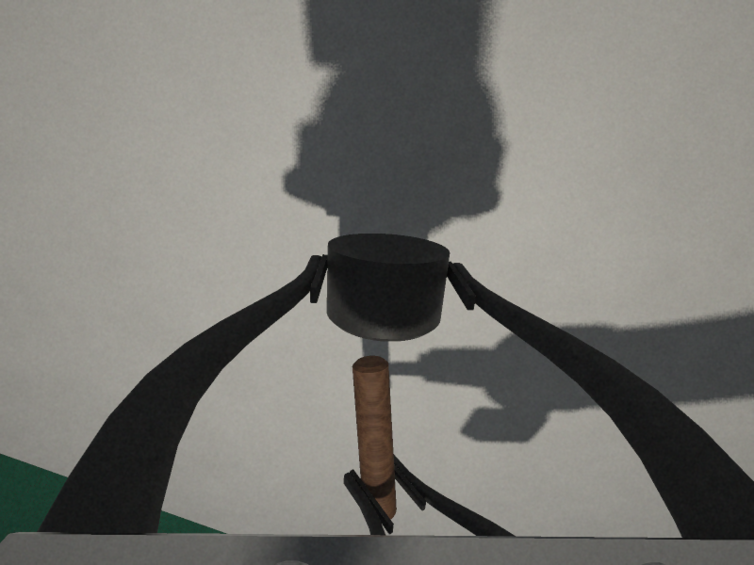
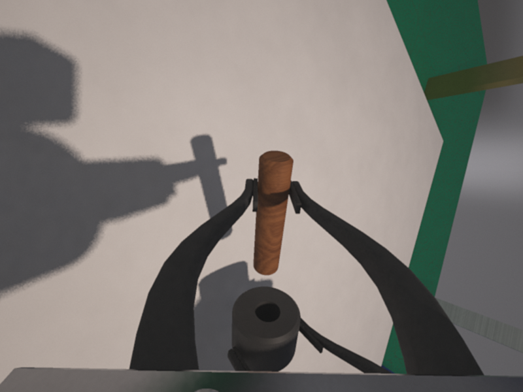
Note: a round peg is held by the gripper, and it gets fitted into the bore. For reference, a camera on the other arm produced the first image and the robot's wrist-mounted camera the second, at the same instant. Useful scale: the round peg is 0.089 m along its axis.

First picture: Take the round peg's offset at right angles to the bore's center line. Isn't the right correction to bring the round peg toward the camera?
Yes

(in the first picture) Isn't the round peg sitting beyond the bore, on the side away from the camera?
Yes
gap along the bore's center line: 31 mm
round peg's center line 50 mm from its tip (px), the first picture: (375, 448)

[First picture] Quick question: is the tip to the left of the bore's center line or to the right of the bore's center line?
left
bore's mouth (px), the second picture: (267, 311)
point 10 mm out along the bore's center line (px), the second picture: (268, 300)

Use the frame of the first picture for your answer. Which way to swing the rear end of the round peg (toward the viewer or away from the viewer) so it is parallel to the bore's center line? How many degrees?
away, 9 deg

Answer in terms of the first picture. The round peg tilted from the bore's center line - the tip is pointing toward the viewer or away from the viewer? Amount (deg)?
away, 9 deg
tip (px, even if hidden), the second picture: (265, 266)
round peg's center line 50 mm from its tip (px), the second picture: (270, 213)
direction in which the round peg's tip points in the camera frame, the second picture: [-0.06, 0.83, 0.55]
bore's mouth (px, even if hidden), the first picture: (383, 317)
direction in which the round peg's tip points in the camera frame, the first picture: [-0.06, -0.98, -0.17]

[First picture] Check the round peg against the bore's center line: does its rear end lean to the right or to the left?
right

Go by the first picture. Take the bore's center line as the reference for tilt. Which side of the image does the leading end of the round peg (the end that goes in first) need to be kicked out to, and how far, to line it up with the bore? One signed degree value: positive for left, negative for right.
-7°
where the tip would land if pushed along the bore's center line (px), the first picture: (373, 306)
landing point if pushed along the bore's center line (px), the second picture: (263, 298)
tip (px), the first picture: (370, 361)
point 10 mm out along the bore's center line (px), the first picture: (382, 336)

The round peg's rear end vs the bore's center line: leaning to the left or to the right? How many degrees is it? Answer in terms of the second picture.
right, 1 deg
